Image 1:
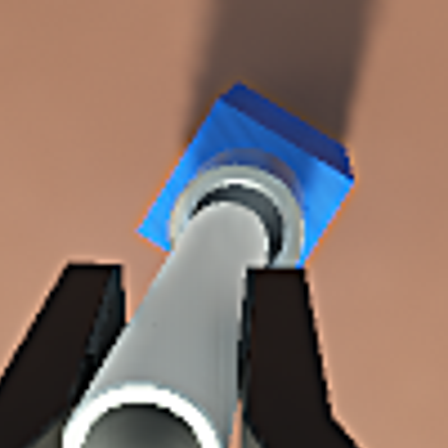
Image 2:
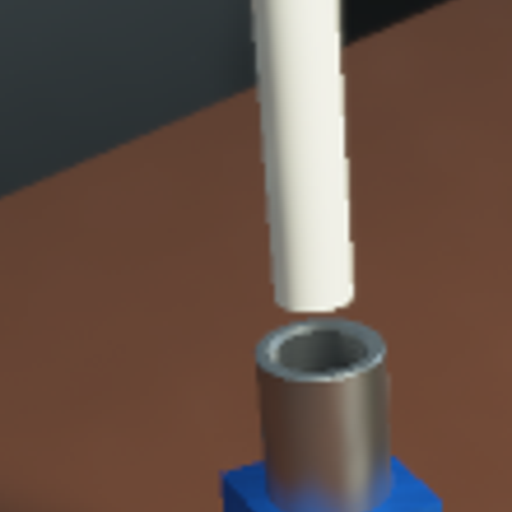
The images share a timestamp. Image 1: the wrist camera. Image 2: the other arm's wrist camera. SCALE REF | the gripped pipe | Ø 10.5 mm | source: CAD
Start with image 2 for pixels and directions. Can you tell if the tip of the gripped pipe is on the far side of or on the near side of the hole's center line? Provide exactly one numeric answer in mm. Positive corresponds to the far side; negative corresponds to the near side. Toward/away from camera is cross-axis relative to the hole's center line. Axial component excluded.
-0.6
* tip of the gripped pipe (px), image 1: [225, 244]
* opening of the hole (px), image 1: [236, 232]
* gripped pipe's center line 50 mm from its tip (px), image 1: [186, 346]
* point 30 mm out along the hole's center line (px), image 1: [219, 279]
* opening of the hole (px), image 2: [320, 347]
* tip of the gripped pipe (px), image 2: [313, 294]
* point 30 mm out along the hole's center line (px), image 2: [306, 139]
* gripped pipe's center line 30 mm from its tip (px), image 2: [299, 79]
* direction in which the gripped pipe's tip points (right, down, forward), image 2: [0.04, 0.87, 0.49]
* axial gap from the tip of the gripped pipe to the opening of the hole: 8.2 mm
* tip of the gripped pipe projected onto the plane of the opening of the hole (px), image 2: [317, 349]
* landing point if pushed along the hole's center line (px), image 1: [230, 232]

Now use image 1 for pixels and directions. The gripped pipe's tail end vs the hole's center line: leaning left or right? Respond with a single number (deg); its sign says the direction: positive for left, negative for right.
0

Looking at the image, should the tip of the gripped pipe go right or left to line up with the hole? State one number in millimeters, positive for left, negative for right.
-0.7
